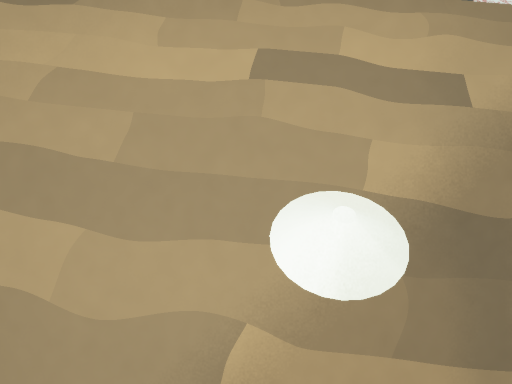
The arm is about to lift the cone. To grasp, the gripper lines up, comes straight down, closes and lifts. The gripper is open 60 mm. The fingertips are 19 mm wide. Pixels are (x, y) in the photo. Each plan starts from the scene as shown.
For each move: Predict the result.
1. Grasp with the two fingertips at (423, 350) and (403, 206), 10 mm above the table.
The fingers miss it, and close on air.
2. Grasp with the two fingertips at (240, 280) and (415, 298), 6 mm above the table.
The fingers miss it, and close on air.
